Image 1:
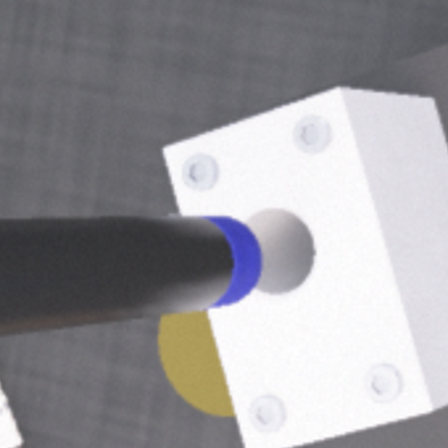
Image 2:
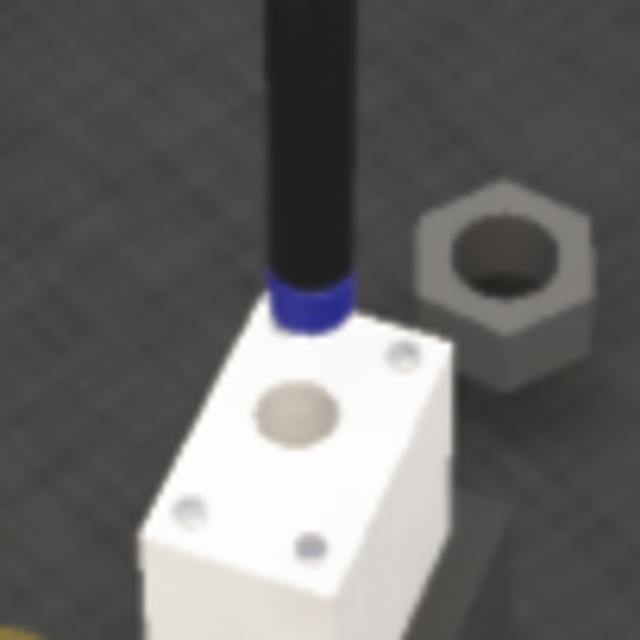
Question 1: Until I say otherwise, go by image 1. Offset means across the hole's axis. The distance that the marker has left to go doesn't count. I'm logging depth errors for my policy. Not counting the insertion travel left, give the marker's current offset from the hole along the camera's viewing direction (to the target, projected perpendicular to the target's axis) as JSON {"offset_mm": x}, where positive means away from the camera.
{"offset_mm": -3.4}
